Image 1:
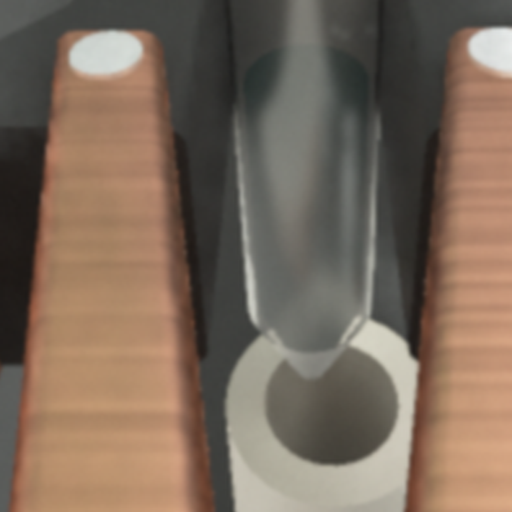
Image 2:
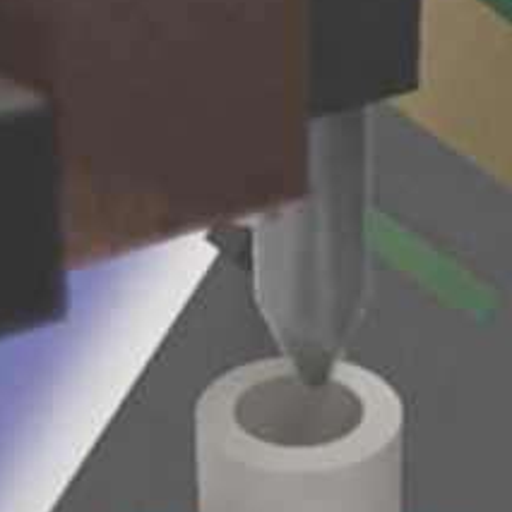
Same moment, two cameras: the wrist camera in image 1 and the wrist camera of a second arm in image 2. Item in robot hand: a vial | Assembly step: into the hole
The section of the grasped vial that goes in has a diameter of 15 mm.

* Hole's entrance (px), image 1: [331, 400]
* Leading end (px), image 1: [311, 366]
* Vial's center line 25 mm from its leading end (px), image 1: [308, 233]
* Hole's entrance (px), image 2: [298, 408]
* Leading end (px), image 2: [315, 386]
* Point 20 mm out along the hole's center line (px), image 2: [297, 267]
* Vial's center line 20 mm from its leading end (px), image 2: [312, 248]
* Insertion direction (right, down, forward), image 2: [0.01, 0.96, 0.29]
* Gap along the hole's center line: 0.4 mm
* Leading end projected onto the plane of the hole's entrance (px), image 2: [315, 388]
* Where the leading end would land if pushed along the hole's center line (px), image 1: [311, 368]
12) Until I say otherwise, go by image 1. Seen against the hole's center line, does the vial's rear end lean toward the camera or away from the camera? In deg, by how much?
0°
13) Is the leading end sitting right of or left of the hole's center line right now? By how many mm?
2.6 mm left
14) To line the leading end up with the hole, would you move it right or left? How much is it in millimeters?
2.6 mm right
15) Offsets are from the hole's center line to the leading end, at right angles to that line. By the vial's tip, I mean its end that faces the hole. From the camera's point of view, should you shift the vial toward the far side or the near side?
The near side
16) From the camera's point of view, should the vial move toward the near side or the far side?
Toward the near side.
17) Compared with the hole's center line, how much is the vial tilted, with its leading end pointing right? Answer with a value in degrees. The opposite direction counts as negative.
0
